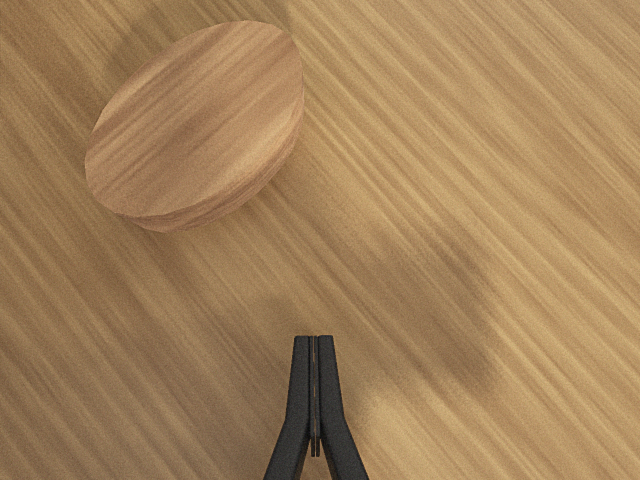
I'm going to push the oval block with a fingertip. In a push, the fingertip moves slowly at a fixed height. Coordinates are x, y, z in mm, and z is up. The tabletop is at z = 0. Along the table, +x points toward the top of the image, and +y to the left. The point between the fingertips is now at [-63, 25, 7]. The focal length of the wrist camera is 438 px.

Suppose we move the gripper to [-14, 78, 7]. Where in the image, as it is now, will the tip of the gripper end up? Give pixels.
[152, 197]

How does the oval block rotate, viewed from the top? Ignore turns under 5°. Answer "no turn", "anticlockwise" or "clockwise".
clockwise

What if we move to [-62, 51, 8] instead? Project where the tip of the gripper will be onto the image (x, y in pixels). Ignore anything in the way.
[229, 345]
